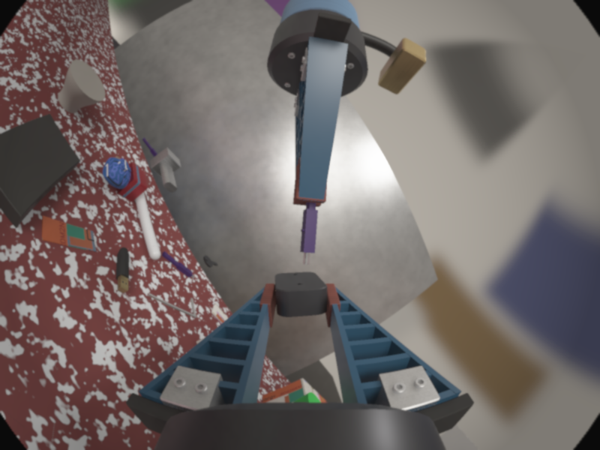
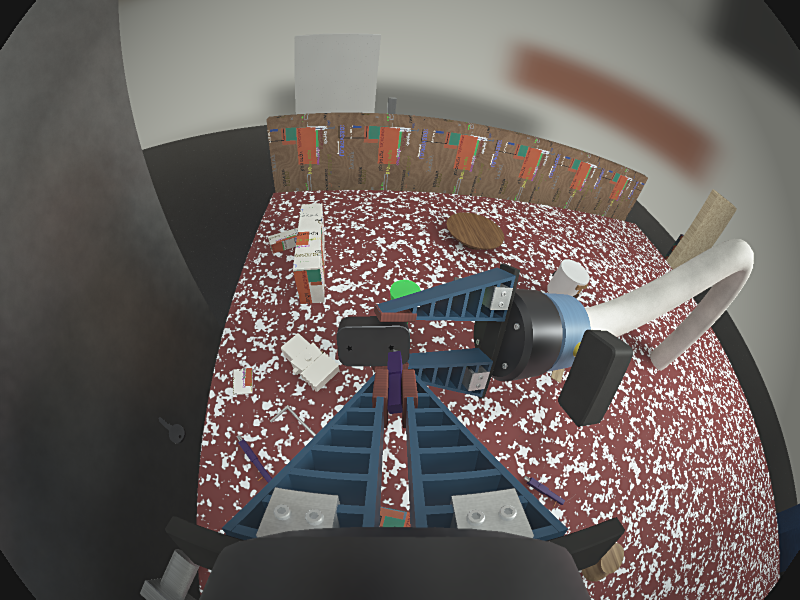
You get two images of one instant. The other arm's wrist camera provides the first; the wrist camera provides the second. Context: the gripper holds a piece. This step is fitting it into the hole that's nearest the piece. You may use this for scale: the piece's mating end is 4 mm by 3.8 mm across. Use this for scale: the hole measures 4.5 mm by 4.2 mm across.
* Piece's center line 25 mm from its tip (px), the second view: [395, 371]
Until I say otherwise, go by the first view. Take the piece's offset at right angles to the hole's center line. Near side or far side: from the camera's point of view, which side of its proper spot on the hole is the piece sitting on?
Near side
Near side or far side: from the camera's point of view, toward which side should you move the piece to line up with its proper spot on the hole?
Far side
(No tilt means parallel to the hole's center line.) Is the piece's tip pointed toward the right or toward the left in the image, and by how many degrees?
Toward the left, 6°
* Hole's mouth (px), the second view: [391, 347]
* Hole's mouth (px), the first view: [299, 284]
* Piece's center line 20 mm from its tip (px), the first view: [309, 230]
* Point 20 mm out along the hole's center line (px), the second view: [393, 364]
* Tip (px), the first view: [306, 264]
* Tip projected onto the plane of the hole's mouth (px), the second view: [394, 342]
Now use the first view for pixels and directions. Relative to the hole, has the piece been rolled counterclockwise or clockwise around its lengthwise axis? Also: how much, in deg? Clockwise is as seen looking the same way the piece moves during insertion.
Hard to tell from this view: probably between 12° clockwise and 27° counterclockwise. A closer look or another angle would help.
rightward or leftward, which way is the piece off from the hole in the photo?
rightward
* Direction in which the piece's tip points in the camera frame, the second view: [-0.01, -0.24, 0.97]
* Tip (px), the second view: [395, 351]
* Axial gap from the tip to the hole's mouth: 12 mm
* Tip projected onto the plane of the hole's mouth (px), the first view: [306, 284]
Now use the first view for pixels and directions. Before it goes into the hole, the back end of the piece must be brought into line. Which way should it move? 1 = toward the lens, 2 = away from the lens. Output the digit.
1
